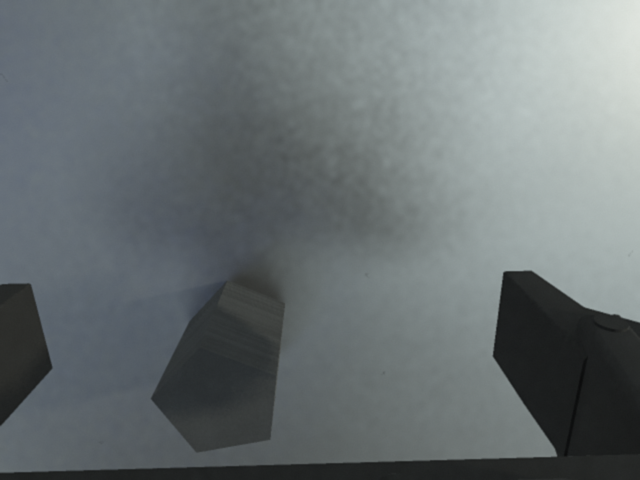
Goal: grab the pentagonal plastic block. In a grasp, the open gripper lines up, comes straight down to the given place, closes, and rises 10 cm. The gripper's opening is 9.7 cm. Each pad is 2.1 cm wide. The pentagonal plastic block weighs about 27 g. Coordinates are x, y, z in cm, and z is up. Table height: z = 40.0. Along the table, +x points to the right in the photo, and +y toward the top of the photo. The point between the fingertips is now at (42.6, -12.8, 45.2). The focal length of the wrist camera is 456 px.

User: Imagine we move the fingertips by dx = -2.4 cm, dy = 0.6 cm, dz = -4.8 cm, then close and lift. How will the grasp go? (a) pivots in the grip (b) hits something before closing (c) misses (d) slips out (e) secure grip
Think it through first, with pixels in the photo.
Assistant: Open fingertips: (46, 229) and (361, 221)
Their height above the table: 0.4 cm
Way in: clear.
Between the pads: nothing. They close 1.0 cm to the side of it.
Answer: c

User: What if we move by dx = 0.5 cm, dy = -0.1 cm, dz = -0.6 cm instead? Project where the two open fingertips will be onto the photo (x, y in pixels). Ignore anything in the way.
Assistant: (80, 318) and (507, 307)

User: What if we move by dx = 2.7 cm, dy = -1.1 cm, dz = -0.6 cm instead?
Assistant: (183, 356) and (596, 345)

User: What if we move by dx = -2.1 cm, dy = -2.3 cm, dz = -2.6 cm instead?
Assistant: (34, 352) and (377, 343)

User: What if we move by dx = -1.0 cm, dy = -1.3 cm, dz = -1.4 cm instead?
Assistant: (45, 345) and (430, 335)

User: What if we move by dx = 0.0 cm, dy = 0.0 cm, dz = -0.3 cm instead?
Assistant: (49, 321) and (492, 309)

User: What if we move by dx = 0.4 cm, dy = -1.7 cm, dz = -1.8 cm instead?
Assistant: (109, 347) and (478, 337)
